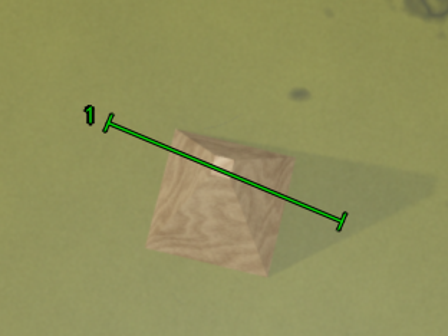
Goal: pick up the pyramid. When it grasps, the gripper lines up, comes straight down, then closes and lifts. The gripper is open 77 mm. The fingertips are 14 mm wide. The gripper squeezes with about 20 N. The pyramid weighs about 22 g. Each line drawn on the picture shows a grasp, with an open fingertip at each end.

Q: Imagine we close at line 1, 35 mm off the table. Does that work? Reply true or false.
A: true
